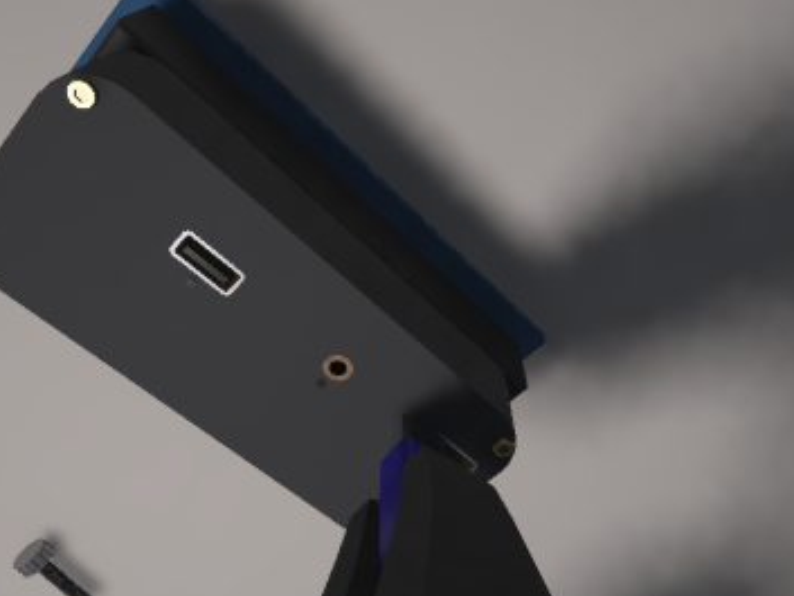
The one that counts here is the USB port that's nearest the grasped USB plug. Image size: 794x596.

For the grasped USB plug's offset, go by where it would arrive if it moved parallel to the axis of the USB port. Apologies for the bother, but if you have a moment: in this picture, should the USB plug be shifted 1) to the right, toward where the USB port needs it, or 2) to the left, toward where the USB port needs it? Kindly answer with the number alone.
1

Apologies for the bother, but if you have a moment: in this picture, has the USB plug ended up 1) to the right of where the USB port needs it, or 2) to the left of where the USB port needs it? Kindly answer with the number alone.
2

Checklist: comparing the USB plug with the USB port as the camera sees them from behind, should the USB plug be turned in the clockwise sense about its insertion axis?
Yes

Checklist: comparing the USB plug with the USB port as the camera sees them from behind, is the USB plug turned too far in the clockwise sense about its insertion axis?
No

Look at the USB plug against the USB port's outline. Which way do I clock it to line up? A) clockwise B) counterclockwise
A

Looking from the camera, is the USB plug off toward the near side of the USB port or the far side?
Near side

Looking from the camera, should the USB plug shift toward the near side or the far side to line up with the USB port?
Far side
